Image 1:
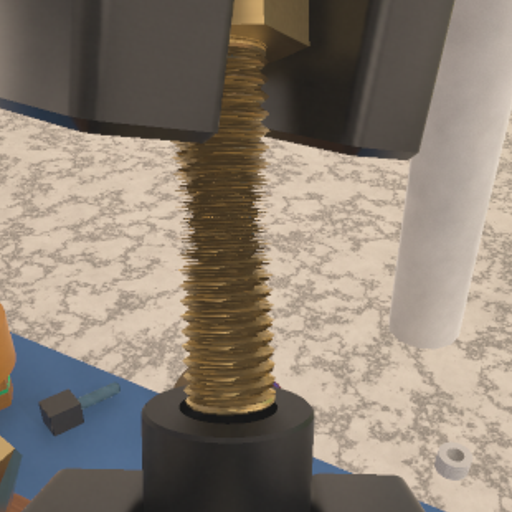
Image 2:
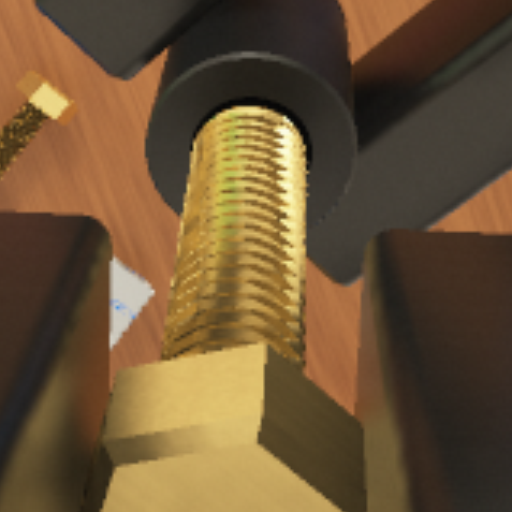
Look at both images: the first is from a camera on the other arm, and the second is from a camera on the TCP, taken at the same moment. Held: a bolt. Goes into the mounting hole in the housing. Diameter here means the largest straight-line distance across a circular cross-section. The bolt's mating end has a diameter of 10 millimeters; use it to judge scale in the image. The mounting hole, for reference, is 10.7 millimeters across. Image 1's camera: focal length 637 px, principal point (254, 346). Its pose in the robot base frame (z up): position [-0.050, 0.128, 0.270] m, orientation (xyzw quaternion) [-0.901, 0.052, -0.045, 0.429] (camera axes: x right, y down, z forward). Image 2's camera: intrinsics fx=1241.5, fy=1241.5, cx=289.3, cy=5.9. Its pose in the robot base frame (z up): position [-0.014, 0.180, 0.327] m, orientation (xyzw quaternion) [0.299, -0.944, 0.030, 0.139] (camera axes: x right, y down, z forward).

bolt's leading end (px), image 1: (230, 402)
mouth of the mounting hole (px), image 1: (228, 406)
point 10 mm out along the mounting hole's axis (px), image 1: (229, 315)
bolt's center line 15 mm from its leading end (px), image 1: (225, 263)
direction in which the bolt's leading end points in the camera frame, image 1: [0.03, 0.98, 0.19]
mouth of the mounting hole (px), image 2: (251, 152)
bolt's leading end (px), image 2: (249, 152)
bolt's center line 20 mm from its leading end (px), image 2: (238, 295)
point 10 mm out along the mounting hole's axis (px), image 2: (246, 209)
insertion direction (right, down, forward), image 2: [0.01, -0.34, 0.94]
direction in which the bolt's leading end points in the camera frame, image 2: [0.01, -0.41, 0.91]
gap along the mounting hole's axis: 0 mm
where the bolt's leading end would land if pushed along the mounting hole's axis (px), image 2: (250, 150)
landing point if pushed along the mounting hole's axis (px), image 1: (230, 406)

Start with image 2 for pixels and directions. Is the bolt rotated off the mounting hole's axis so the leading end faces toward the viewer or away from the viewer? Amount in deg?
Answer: toward, 4°

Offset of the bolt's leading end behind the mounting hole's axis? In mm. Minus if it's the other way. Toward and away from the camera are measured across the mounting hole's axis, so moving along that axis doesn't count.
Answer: 0

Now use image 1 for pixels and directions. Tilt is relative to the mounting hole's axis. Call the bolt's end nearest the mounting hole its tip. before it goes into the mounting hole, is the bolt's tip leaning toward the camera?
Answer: yes

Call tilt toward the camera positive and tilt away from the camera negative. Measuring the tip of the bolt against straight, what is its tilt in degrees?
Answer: +3°
